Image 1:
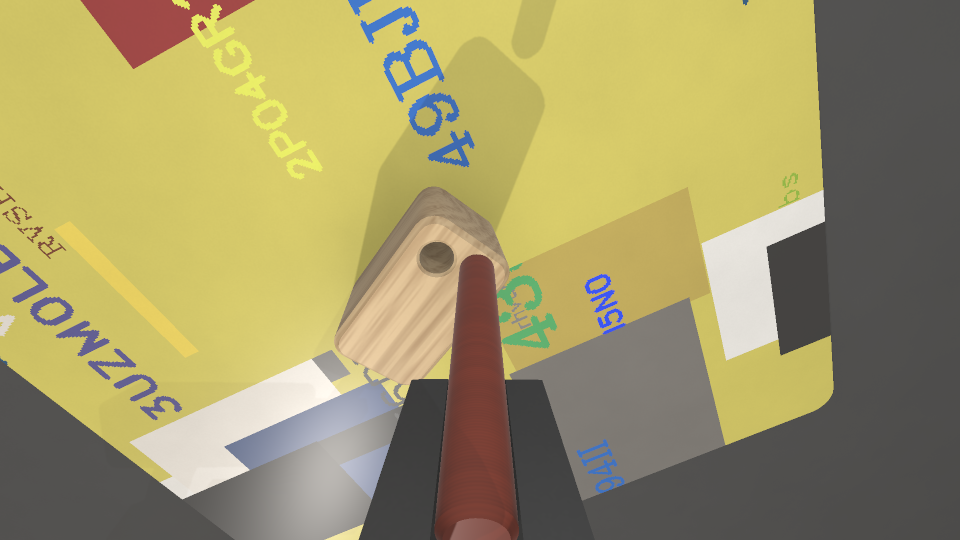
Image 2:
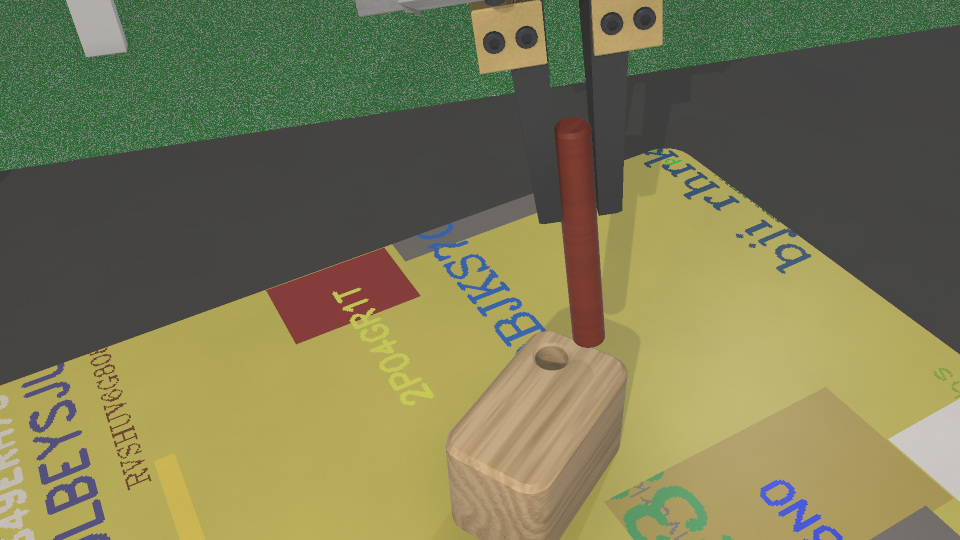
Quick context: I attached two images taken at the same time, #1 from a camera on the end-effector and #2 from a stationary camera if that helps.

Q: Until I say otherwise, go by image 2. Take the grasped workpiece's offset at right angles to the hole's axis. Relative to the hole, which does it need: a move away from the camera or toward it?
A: toward
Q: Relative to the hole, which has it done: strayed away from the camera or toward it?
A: away
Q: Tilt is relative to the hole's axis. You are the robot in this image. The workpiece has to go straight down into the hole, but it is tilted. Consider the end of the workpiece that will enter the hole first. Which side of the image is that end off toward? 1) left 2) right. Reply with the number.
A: 2
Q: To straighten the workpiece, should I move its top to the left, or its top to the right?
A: Top to the right
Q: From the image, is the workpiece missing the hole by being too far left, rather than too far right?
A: No
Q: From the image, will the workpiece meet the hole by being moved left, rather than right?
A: Yes
